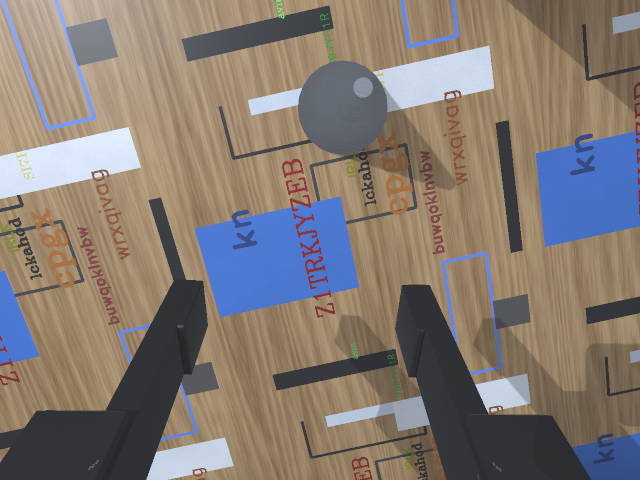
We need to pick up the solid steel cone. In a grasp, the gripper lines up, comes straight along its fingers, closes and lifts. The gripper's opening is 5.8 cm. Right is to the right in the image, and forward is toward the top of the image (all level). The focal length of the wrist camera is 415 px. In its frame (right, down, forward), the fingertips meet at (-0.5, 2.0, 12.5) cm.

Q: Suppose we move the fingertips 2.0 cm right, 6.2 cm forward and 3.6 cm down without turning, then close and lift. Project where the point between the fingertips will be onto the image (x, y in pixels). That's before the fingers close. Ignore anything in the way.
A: (358, 102)

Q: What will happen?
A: It's held firmly, and lifts cleanly.

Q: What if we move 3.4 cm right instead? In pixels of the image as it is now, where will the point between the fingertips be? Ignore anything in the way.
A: (414, 303)

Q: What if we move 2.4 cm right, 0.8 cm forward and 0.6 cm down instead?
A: (377, 272)
